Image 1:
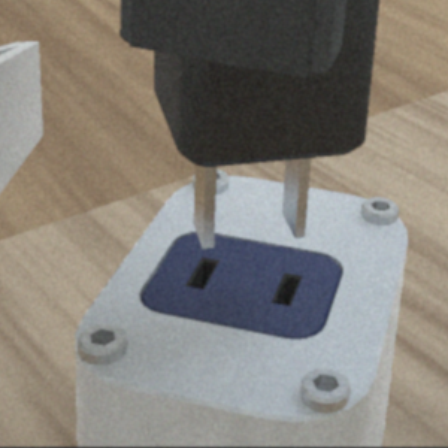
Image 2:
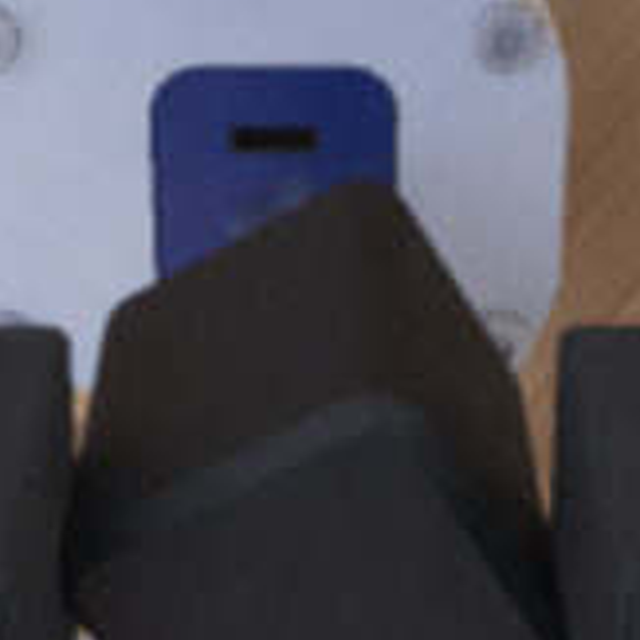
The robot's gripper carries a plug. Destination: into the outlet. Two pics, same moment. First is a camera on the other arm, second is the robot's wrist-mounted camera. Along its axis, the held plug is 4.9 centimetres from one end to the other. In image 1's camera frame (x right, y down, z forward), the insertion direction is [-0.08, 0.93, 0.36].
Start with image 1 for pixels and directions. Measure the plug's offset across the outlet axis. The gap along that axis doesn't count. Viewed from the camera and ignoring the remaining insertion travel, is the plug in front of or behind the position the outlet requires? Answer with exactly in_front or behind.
in_front
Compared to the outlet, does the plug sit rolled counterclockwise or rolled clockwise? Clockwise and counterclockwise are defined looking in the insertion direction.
counterclockwise
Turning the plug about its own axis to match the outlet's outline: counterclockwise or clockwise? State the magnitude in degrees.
clockwise, 30 degrees
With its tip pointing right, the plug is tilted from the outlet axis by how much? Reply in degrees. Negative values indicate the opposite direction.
0
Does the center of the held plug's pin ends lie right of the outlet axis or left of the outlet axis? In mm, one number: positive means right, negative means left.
0.2
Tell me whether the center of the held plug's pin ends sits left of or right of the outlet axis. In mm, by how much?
right, 0.2 mm
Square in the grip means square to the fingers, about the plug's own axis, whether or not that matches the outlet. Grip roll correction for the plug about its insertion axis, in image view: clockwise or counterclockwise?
clockwise
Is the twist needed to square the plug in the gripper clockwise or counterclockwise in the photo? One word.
clockwise
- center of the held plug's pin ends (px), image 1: [248, 232]
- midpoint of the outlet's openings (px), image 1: [244, 280]
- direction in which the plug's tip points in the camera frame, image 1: [-0.08, 0.93, 0.36]
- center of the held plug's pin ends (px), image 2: [313, 251]
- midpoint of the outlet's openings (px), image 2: [275, 207]
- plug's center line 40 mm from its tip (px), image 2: [314, 542]
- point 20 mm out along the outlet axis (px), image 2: [270, 319]
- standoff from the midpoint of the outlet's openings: 10.4 mm
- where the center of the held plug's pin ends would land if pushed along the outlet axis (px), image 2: [313, 195]
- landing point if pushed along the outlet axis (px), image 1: [245, 295]
